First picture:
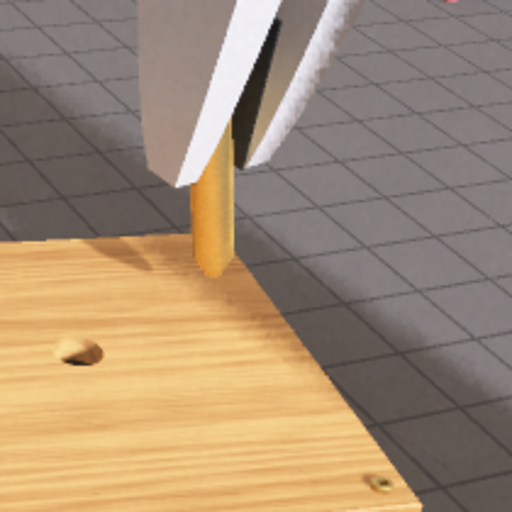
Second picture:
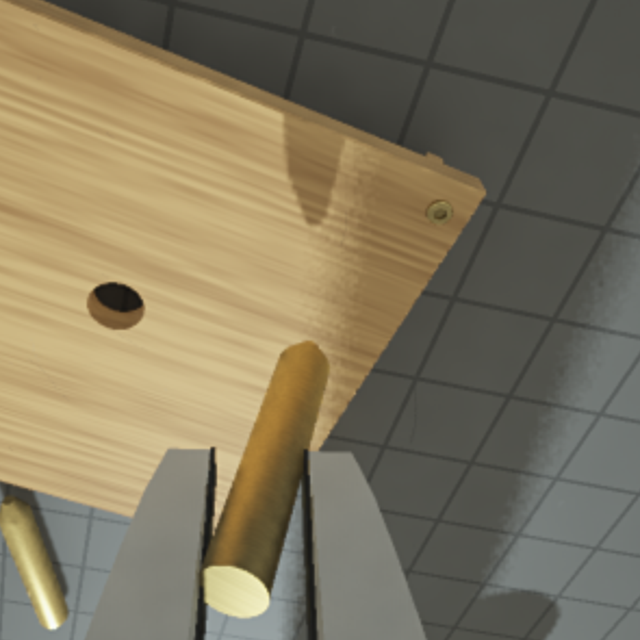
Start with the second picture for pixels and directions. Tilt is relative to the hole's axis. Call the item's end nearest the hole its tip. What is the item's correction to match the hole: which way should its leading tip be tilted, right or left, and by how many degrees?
Left, 13 degrees
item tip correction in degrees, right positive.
-13
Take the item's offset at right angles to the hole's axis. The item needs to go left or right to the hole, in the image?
Left
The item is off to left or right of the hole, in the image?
Right
